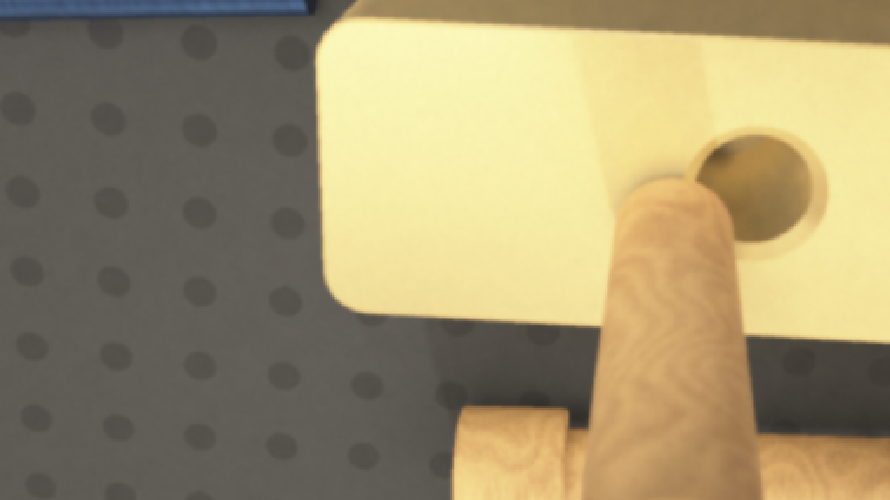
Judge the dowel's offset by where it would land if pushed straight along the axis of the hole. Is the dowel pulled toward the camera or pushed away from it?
pushed
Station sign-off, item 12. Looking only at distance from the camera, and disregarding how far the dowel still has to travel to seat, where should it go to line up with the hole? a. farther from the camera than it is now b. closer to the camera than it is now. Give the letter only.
b
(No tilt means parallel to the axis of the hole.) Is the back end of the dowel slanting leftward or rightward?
It slants leftward.
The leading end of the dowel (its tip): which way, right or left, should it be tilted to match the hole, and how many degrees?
Left, 3°
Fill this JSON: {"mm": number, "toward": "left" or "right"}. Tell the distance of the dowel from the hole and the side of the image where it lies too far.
{"mm": 10, "toward": "left"}
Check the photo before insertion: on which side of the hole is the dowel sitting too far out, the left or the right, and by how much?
The left, 10 mm
